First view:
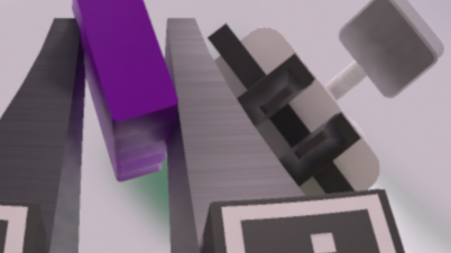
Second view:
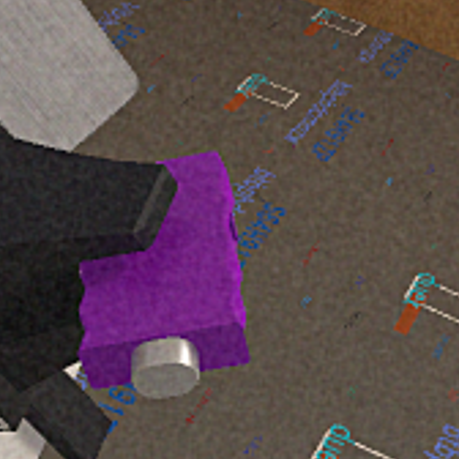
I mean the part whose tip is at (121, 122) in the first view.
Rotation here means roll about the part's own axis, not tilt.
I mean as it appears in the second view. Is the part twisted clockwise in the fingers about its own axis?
yes
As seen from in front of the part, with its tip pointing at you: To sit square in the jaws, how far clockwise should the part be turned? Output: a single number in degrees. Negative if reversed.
-17
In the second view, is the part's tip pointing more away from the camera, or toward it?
toward
